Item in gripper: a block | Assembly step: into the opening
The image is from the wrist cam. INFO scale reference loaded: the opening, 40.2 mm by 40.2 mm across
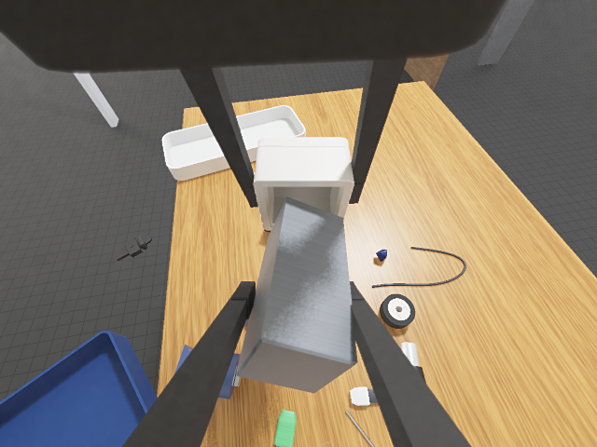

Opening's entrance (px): [302, 209]
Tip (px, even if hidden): [303, 227]
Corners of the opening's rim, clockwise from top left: [266, 188], [340, 188], [332, 226], [272, 226]
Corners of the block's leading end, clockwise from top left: [287, 197], [341, 217], [317, 252], [269, 236]
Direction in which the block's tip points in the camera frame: [0.07, -0.64, 0.76]
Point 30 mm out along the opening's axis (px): [303, 254]
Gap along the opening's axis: 8.2 mm
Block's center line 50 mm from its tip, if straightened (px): [304, 310]
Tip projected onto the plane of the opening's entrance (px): [303, 216]
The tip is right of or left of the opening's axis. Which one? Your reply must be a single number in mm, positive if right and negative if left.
+0.4
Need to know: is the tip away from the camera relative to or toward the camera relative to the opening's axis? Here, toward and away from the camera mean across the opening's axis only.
Away
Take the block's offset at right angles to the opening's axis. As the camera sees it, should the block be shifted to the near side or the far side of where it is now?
the near side
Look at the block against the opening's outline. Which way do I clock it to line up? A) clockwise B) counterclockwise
B
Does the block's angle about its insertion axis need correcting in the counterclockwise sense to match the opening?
Yes.
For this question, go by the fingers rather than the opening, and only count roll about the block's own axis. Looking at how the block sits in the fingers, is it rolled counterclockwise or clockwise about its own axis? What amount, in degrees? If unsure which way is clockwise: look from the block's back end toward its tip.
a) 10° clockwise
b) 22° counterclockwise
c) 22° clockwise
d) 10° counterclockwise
c
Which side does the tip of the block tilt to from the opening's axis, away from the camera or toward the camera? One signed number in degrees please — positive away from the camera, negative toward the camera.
+19
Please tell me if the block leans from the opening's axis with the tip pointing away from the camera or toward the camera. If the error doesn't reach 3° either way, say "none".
Away
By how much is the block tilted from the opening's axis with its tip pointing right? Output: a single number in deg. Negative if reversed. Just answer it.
+4
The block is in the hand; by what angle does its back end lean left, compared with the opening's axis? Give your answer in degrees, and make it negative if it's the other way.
+4
